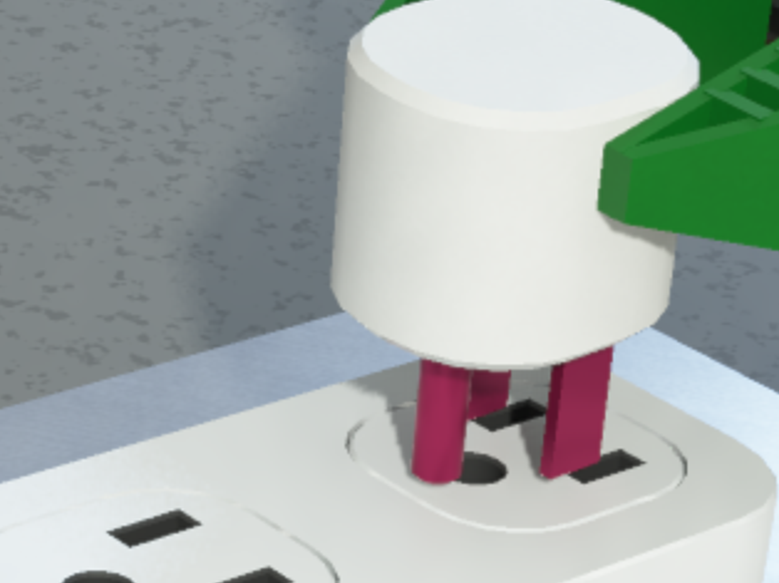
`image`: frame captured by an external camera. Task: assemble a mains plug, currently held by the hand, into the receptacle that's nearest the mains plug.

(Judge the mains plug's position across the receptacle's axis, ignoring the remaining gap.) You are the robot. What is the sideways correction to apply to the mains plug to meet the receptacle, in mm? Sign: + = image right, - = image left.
+3 mm
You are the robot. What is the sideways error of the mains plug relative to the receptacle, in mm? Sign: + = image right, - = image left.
-3 mm
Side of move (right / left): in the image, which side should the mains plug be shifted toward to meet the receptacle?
Right
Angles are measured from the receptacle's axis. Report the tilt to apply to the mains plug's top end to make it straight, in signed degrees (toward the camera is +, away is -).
-3°
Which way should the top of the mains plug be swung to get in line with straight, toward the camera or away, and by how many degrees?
Away from the camera, 3°
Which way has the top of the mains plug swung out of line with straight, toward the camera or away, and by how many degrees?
Toward the camera, 3°
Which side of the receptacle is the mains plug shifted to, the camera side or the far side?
The camera side, 4 mm.
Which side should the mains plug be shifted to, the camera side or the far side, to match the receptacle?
The far side, 4 mm.
